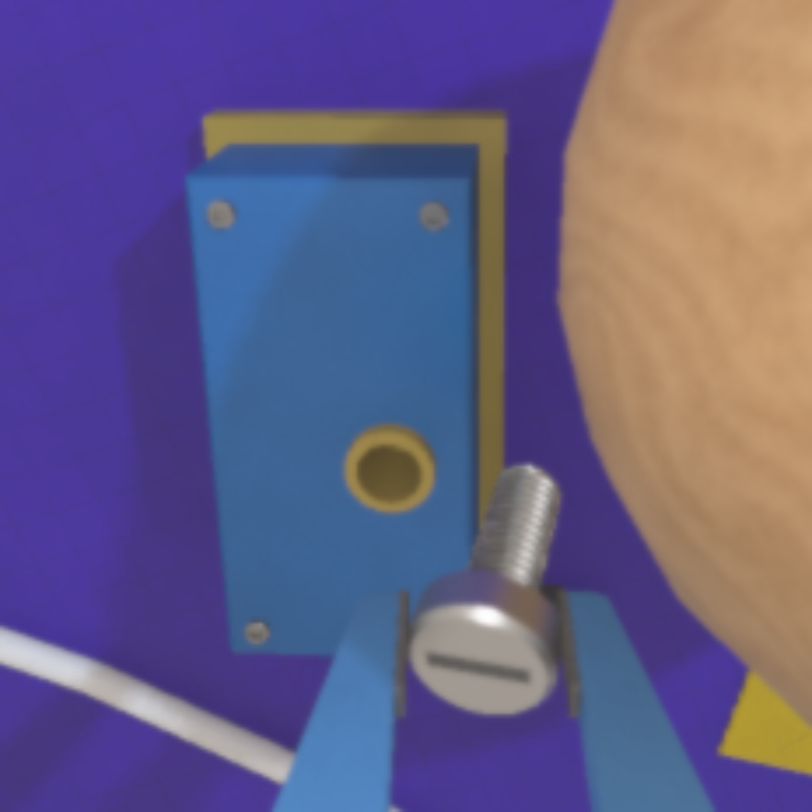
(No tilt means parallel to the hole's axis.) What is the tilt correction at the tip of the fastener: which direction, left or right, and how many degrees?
Left, 9°
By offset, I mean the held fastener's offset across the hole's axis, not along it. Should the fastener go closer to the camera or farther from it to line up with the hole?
Farther
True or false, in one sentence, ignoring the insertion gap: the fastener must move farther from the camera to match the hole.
True, it must move farther from the camera.
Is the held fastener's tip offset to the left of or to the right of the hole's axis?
right
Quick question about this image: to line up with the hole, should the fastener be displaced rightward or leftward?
It should be displaced leftward.
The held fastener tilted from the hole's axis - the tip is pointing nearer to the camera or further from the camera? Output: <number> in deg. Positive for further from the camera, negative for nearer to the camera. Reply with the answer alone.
-14
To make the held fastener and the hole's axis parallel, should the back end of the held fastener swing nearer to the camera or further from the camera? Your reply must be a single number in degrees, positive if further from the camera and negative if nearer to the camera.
-14
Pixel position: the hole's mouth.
(389, 474)
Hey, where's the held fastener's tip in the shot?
(528, 489)
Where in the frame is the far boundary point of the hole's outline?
(385, 502)
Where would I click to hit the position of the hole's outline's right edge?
(421, 478)
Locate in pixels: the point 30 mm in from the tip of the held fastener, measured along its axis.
(481, 654)
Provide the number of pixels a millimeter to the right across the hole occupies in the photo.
6.2
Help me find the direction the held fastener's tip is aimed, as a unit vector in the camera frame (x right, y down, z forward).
[0.25, -0.53, 0.81]
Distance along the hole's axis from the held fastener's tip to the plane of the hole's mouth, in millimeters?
13.2 mm
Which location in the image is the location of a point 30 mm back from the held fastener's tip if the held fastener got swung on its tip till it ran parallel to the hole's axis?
(527, 617)
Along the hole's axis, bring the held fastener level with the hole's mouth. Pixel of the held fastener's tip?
(528, 447)
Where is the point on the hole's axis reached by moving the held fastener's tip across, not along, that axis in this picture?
(377, 518)
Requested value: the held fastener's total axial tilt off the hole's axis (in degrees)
16°
